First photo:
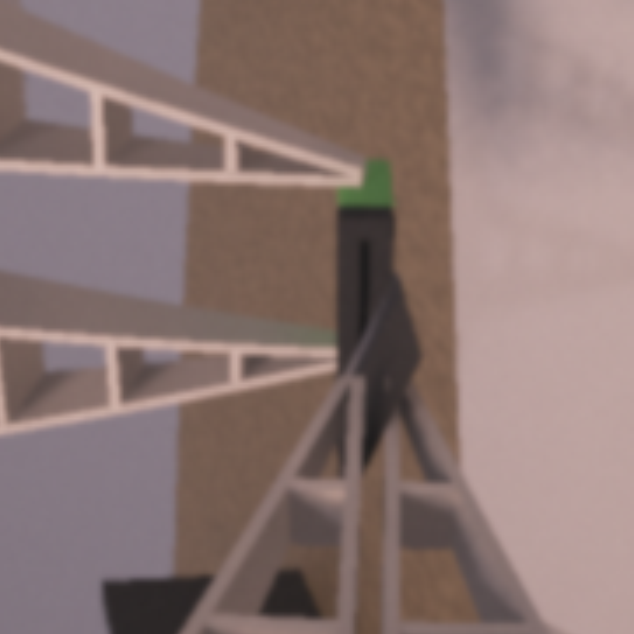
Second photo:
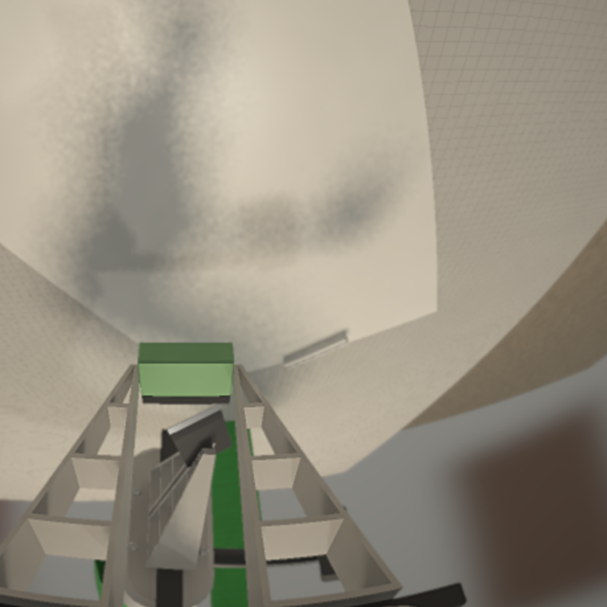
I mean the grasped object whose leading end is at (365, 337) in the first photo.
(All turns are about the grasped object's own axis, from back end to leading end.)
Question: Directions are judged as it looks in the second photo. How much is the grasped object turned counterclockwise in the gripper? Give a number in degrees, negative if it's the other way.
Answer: 23
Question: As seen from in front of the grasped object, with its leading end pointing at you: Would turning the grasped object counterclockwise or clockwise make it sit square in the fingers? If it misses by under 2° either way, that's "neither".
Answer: Clockwise
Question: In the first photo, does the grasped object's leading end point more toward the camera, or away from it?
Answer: Away
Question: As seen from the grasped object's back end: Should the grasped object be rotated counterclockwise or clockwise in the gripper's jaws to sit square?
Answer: Counterclockwise
